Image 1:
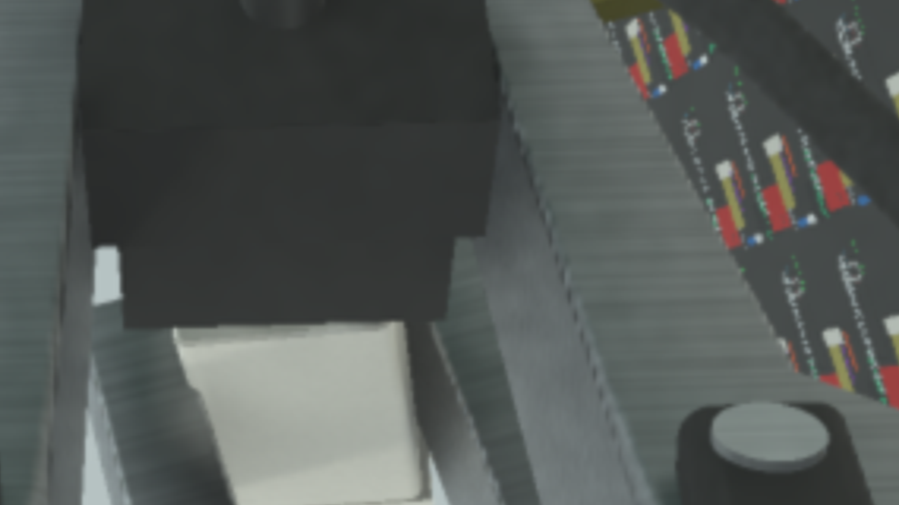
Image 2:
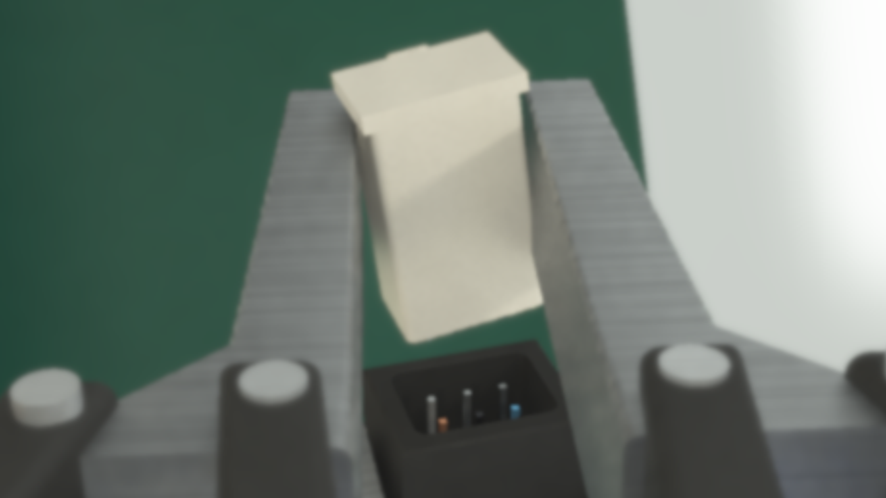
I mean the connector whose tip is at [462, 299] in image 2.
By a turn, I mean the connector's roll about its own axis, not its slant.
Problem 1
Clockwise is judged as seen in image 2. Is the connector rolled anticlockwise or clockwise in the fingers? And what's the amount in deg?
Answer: 16 degrees anticlockwise

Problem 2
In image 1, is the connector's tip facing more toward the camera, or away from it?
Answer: Toward

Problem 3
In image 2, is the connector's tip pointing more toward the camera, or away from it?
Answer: Away
